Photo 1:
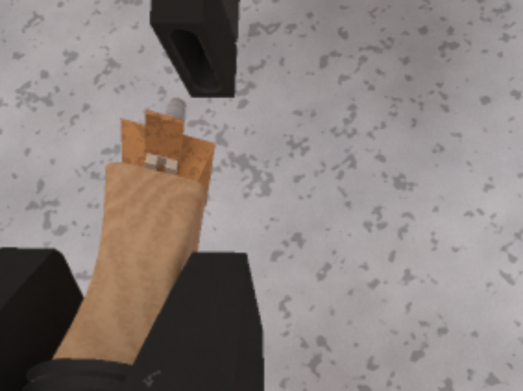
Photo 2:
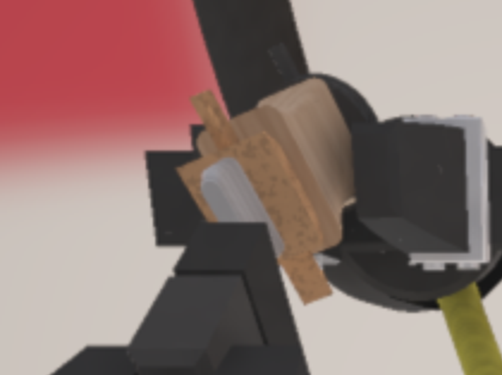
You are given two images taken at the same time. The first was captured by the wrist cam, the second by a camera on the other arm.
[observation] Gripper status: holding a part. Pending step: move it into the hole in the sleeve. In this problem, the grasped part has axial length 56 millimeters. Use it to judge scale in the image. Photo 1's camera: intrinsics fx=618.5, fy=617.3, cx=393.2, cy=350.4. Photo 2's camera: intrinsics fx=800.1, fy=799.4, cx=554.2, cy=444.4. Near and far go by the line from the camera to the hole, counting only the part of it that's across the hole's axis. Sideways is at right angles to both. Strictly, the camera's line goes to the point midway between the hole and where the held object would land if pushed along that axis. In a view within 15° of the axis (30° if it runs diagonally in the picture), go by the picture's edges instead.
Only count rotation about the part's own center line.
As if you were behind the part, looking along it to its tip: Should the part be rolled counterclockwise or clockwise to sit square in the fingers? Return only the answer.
Counterclockwise
